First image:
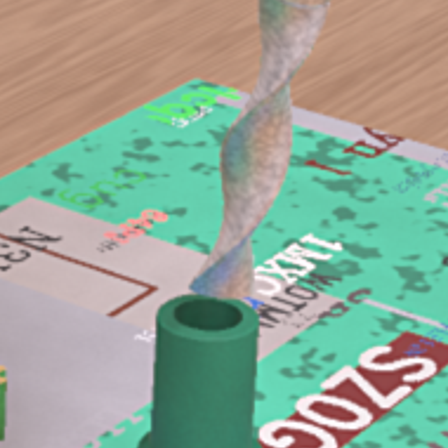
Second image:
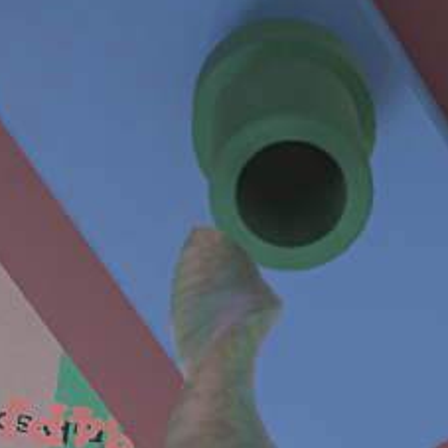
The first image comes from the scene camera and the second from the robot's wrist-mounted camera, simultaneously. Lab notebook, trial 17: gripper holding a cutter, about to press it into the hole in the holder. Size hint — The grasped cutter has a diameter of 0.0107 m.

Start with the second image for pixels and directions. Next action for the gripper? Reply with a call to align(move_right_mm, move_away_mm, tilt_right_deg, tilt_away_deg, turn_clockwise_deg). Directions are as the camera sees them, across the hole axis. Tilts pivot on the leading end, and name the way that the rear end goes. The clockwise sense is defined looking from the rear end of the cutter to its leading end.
align(6.6, -4.2, 1, -10, 0)
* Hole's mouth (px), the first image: [208, 314]
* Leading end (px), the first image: [221, 290]
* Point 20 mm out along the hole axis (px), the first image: [214, 198]
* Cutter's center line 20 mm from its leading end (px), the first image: [249, 177]
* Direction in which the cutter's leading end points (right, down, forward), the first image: [-0.21, 0.92, 0.35]
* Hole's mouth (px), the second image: [291, 194]
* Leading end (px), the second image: [227, 265]
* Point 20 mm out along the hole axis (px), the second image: [298, 260]
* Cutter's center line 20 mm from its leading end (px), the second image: [227, 377]
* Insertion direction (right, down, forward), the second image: [0.00, -0.41, 0.91]
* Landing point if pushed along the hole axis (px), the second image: [226, 238]
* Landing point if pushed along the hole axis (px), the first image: [218, 337]
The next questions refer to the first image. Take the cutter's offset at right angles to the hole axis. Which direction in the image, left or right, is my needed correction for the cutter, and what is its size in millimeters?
Left, 1.8 mm
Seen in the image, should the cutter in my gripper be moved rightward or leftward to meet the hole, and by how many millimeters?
Leftward, 1.8 mm
